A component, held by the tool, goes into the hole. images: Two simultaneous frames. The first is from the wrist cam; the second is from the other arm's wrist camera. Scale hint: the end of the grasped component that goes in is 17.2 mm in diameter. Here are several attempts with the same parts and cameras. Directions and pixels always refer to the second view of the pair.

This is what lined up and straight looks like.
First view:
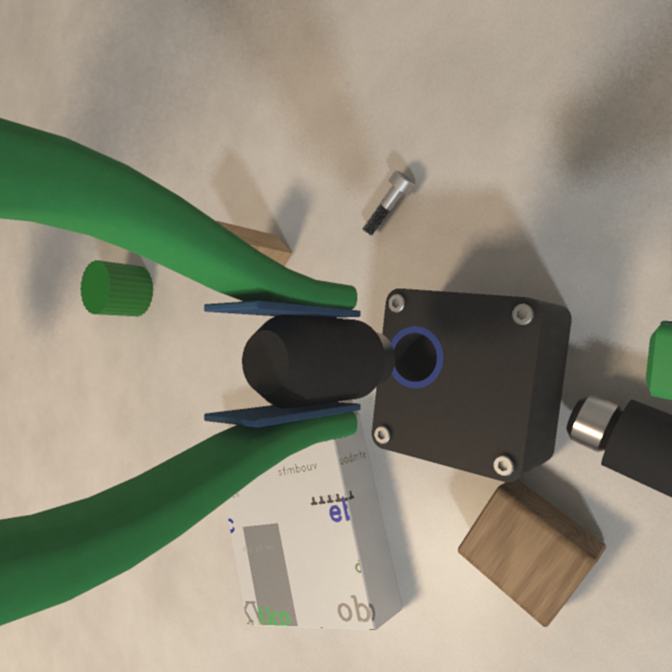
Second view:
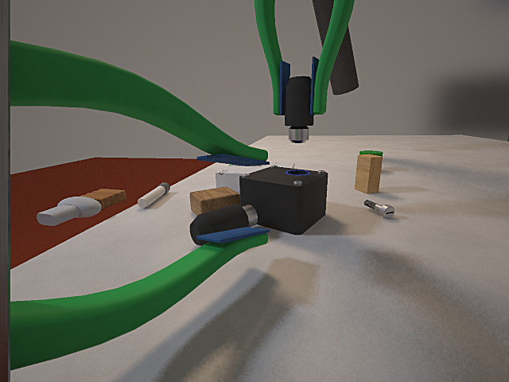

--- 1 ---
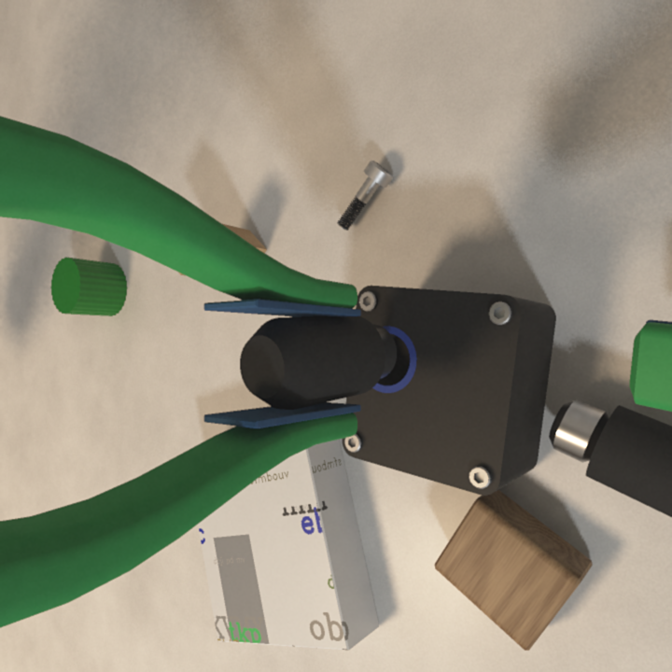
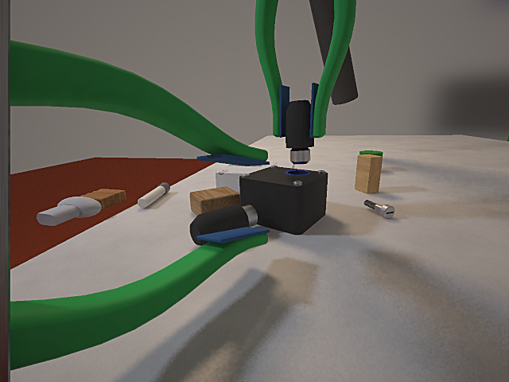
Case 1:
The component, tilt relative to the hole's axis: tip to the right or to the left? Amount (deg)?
right, 3°
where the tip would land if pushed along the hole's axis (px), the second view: (300, 173)

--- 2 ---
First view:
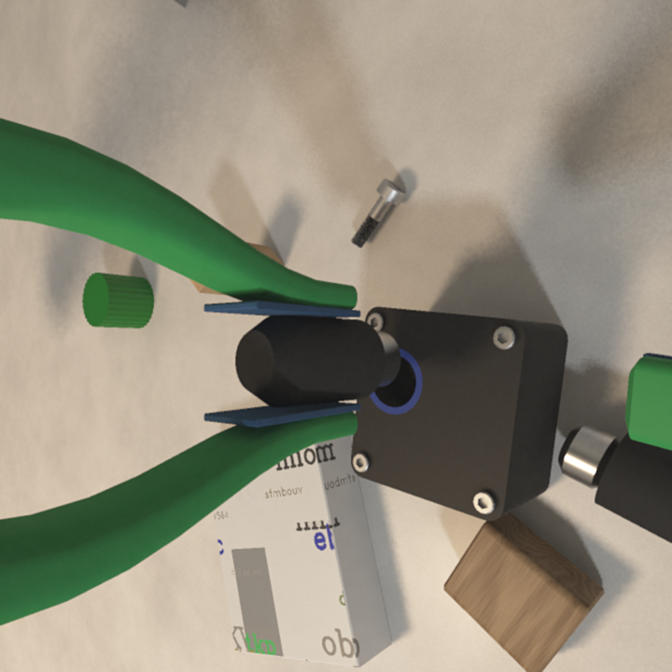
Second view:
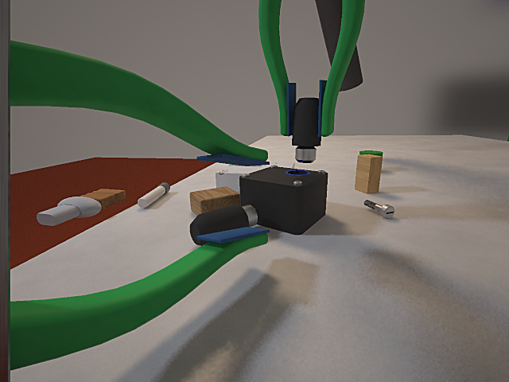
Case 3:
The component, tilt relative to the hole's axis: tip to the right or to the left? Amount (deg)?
left, 1°
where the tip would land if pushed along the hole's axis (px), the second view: (304, 174)
